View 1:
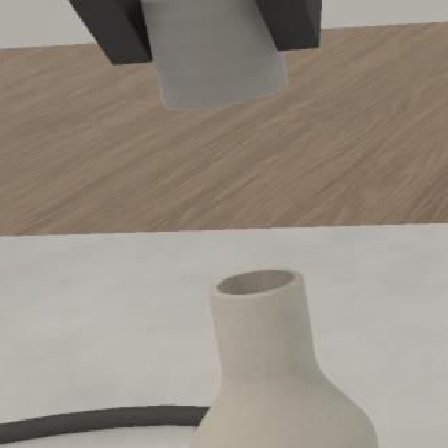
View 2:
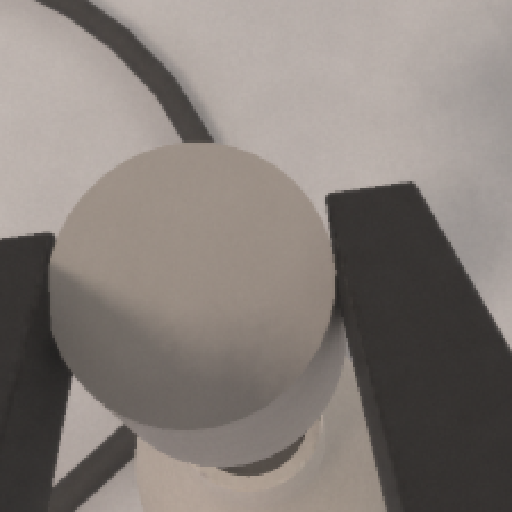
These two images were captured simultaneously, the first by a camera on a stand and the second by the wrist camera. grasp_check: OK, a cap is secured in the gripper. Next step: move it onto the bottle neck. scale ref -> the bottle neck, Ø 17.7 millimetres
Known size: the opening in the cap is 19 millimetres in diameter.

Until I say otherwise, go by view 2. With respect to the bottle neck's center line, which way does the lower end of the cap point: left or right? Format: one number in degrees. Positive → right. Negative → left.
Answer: 3

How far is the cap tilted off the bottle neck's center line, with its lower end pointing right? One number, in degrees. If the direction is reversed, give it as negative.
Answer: 3

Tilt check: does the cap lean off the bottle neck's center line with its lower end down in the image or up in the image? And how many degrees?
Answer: 0 degrees

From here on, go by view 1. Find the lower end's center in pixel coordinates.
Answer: (226, 94)

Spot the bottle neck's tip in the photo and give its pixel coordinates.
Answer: (255, 282)

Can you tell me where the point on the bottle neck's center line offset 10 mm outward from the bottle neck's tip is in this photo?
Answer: (247, 230)

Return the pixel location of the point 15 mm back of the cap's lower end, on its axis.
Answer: (209, 11)

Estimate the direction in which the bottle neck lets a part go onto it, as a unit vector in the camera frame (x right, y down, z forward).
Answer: [0.10, 0.94, 0.32]

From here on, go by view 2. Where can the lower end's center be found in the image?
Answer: (221, 336)

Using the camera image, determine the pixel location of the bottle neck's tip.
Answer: (247, 409)

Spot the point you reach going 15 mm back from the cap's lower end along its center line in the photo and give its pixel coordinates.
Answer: (196, 291)

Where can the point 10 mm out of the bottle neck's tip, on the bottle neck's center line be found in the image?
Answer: (240, 392)

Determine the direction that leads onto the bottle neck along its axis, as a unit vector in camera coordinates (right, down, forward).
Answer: [0.11, 0.49, 0.86]

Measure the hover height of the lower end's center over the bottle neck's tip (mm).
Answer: 35.2 mm

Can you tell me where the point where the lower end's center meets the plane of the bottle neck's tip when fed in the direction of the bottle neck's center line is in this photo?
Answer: (247, 409)

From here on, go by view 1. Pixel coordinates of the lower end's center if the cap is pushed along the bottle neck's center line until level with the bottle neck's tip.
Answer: (256, 281)
